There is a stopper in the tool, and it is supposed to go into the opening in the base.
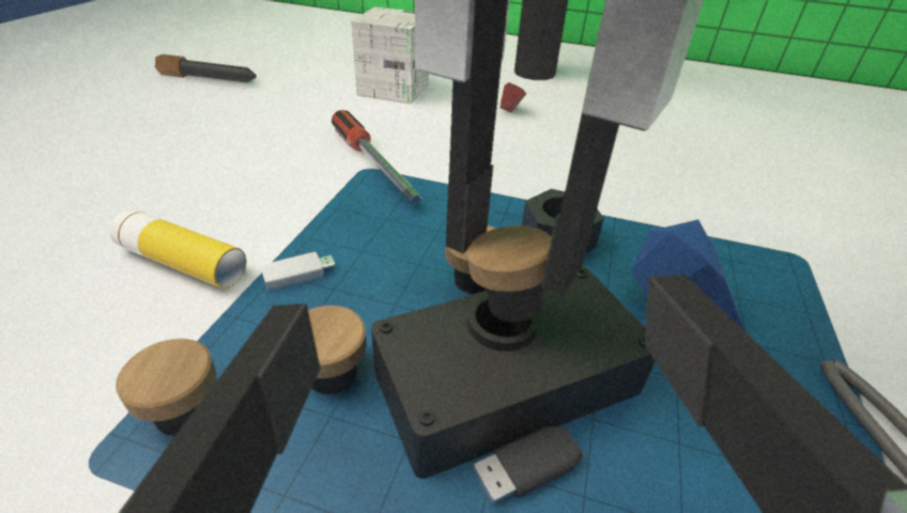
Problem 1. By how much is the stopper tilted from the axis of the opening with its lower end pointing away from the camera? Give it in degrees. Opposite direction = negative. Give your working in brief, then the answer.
Lower end at x=517, y=304
20 mm back along its center line: x=511, y=259
If it were straight, that would be at x=524, y=263
The difference has a component of 3.3 px further from the camera
At about 1.76 px/mm, that's 3.3 / 1.76 = 1.9 mm
Its back end leans asin(1.9 / 20) = 5° that way, so its lower end points nearer to the camera
=> -5
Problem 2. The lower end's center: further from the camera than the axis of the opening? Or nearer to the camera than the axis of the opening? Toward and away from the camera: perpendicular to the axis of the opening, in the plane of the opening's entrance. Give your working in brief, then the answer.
Lower end at x=517, y=304, opening at x=503, y=316
Gap along the axis ≈ 9.1 mm
Pushed straight in, it lands at x=514, y=321
Its miss has a component of 3.1 px nearer to the camera
Scale that way ≈ 1.82 px/mm
Offset = 3.1 / 1.82 = 1.7 mm
=> nearer
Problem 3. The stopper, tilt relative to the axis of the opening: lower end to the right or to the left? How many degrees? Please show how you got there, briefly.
Lower end at x=517, y=304
20 mm back along its center line: x=511, y=259
If it were straight, that would be at x=524, y=263
The difference has a component of 12.8 px to the left
At about 2.84 px/mm, that's 12.8 / 2.84 = 4.5 mm
Its back end leans asin(4.5 / 20) = 13° that way, so its lower end points to the right
=> 13° right
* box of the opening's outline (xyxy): [475, 296, 531, 337]
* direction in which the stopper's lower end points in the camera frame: [0.16, 0.85, 0.51]
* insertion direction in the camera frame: [-0.05, 0.78, 0.63]
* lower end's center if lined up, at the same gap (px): x=505, y=299
